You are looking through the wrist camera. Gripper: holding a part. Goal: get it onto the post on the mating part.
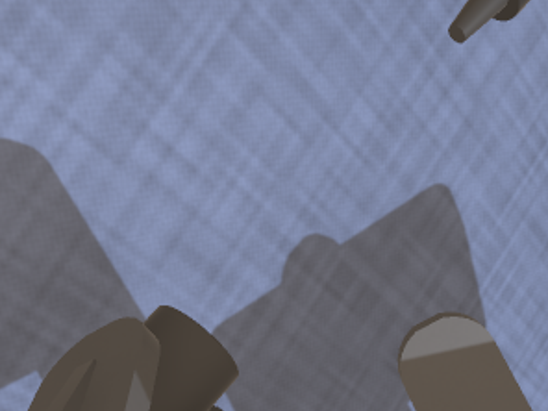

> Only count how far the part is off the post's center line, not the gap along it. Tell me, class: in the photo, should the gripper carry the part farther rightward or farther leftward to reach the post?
It should carry it farther leftward.

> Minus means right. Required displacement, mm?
2 mm

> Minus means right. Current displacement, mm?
-2 mm

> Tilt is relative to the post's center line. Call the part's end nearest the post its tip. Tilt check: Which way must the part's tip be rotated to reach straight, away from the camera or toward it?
The tip must be rotated 7° toward the camera.

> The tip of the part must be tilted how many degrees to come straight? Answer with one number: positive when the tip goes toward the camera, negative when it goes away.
+7°

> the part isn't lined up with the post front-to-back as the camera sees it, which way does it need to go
forward, toward the camera

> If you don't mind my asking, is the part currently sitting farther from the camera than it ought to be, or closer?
farther

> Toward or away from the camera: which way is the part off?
Away from the camera
